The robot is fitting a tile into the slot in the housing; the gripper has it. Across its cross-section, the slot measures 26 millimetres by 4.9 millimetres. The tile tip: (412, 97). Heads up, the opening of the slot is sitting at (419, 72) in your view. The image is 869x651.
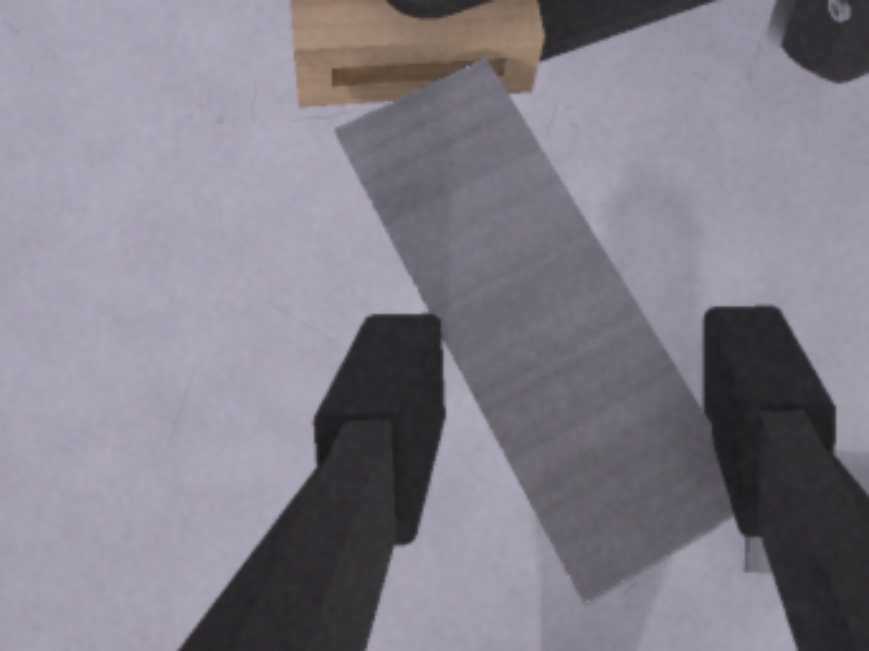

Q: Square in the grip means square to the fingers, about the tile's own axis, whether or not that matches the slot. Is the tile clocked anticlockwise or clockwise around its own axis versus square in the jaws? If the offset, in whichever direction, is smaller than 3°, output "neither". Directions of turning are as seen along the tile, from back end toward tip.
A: neither

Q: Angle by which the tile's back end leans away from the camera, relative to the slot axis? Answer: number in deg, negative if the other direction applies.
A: 0.8

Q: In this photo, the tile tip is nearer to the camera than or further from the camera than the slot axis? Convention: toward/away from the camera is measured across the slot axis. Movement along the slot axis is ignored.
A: nearer

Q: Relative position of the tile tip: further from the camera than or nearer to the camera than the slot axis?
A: nearer

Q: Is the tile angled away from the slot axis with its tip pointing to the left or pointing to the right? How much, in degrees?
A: 19.3° left

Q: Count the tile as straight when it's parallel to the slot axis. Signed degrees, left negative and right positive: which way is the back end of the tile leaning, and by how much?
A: +19.3°

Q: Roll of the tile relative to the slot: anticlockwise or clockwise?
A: anticlockwise

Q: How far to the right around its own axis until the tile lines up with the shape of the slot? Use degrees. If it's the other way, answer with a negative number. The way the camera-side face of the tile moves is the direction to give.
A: 9.7
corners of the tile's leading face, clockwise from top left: (333, 128), (485, 56), (487, 68), (337, 139)
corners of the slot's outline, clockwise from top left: (331, 68), (506, 58), (503, 76), (332, 86)
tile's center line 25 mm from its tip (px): (491, 236)
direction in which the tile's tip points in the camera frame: [-0.49, -0.78, 0.39]
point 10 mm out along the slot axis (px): (427, 129)
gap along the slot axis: 6 mm
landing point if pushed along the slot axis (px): (407, 61)
